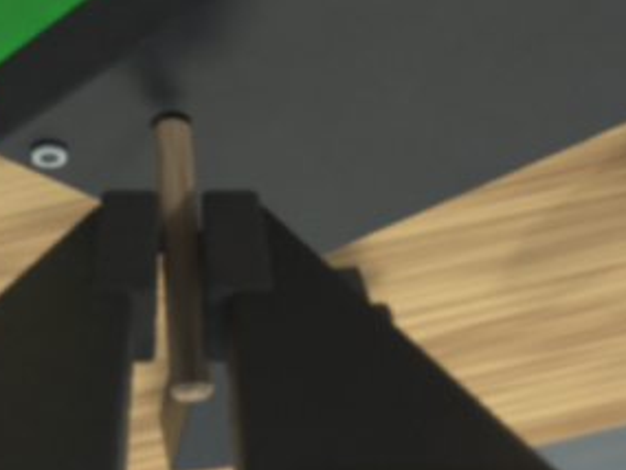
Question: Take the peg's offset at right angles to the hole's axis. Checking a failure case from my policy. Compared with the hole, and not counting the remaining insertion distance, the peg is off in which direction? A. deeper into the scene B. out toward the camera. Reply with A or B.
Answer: B
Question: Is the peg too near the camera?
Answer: Yes
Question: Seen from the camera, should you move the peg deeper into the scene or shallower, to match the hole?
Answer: Deeper
